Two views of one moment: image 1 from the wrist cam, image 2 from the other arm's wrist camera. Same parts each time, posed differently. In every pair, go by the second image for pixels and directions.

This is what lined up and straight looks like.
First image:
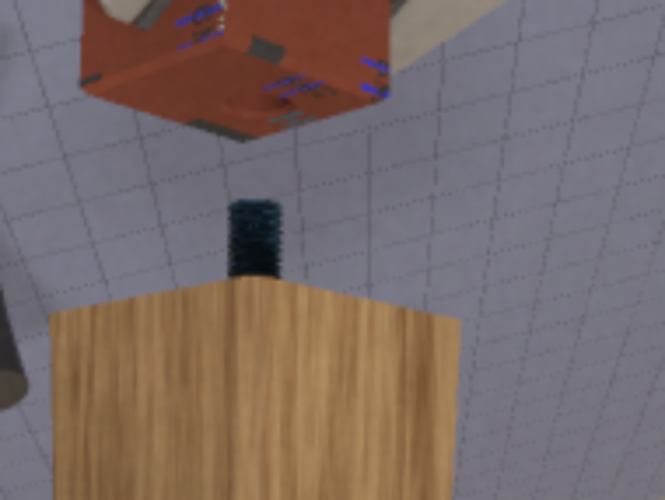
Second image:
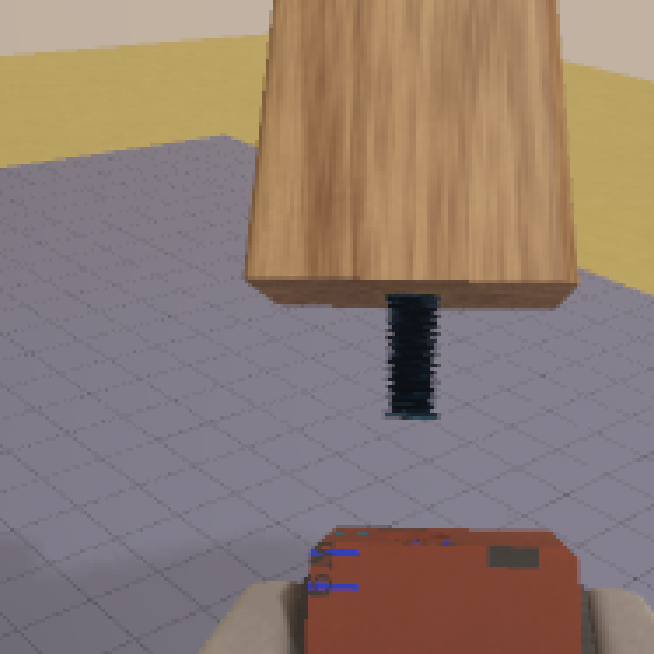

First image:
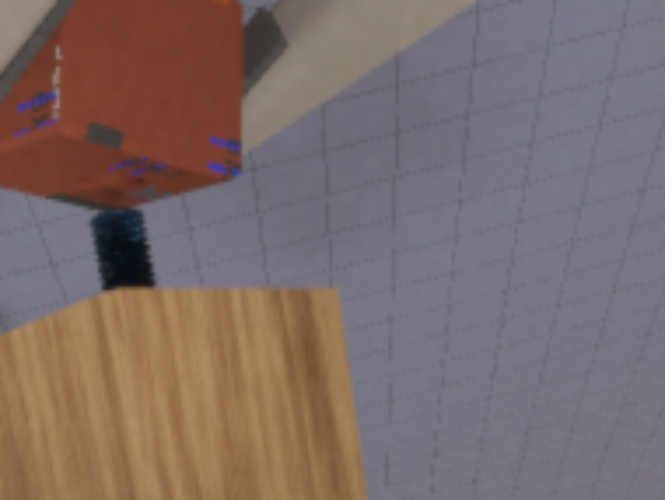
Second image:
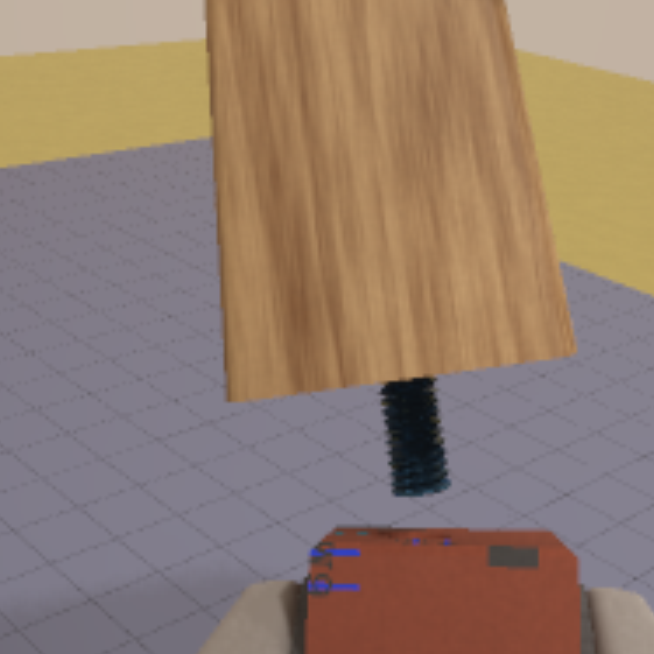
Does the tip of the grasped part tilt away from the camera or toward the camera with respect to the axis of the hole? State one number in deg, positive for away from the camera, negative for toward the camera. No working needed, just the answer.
8
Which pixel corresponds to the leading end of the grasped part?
x=421, y=490
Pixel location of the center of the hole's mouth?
x=409, y=535
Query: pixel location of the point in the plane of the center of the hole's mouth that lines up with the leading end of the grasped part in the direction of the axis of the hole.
x=421, y=537

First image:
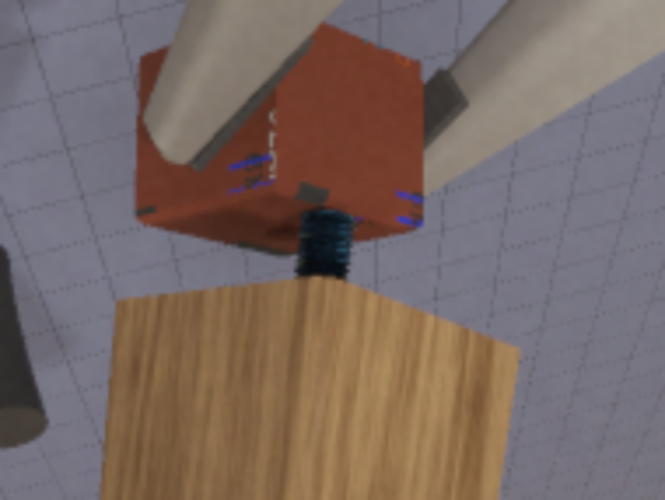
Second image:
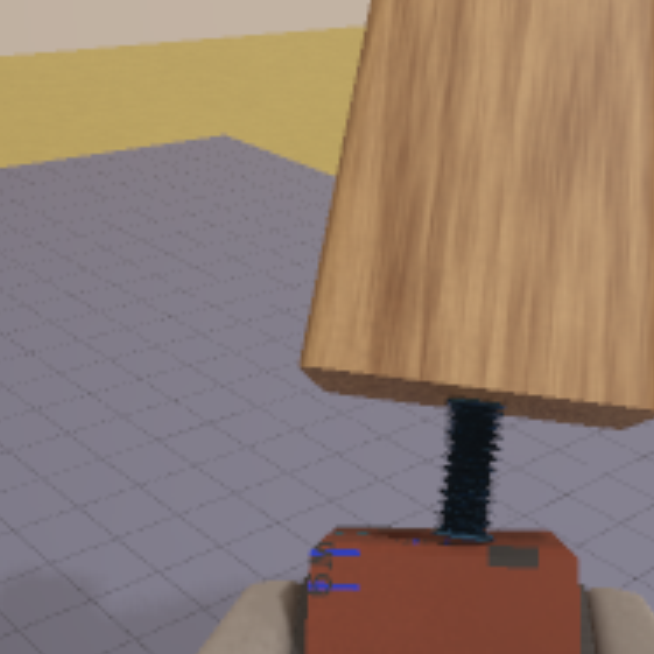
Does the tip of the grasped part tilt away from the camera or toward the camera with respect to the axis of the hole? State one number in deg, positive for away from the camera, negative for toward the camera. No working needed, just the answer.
-3
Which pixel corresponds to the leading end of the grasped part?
x=462, y=538
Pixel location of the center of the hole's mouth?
x=409, y=535
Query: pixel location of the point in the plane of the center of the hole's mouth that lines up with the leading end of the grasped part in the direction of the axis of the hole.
x=462, y=544
